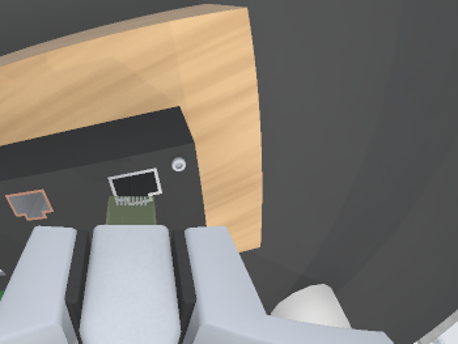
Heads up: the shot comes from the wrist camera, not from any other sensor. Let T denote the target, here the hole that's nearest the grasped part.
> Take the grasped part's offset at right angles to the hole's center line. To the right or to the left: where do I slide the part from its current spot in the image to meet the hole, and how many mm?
To the right, 1.2 mm

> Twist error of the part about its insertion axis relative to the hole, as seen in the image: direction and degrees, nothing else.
clockwise 14°

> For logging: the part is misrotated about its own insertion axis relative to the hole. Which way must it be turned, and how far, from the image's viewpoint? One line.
counterclockwise 14 degrees
